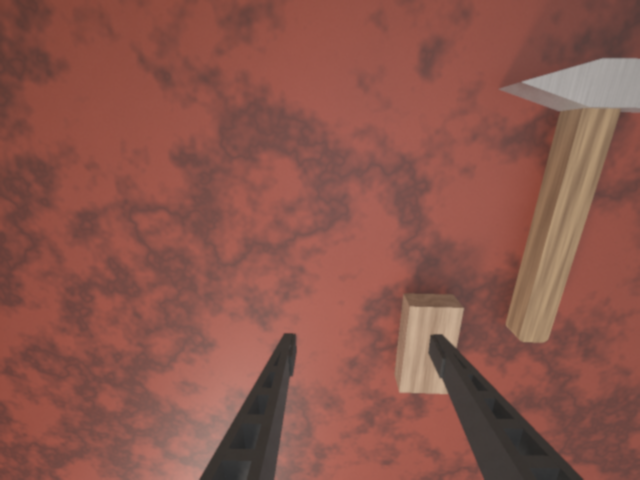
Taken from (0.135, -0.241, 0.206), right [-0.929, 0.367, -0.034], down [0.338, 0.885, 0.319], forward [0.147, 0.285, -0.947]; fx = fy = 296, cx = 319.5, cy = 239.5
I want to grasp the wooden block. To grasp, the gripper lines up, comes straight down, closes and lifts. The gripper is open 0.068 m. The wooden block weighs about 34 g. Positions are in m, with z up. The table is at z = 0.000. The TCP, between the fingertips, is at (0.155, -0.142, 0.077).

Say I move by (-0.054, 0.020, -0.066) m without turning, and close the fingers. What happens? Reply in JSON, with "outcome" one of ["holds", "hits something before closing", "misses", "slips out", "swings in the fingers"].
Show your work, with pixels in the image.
Open fingertips: (386, 284) and (481, 284)
Their height above the table: 0.011 m
Way in: clear.
Between the pads: nothing. They close 0.008 m to the side of it.
Answer: {"outcome": "misses"}

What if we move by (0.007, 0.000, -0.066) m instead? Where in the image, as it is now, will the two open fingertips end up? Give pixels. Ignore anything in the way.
(298, 286) and (391, 287)

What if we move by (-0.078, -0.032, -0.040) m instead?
(406, 215) and (527, 214)

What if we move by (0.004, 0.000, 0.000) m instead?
(289, 344) and (421, 345)

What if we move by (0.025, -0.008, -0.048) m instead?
(266, 297) and (367, 298)

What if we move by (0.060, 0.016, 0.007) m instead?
(205, 405) and (330, 407)

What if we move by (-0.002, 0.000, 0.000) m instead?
(299, 341) and (432, 342)

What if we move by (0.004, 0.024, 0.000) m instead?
(307, 378) and (433, 380)

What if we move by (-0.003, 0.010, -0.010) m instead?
(309, 343) and (432, 344)
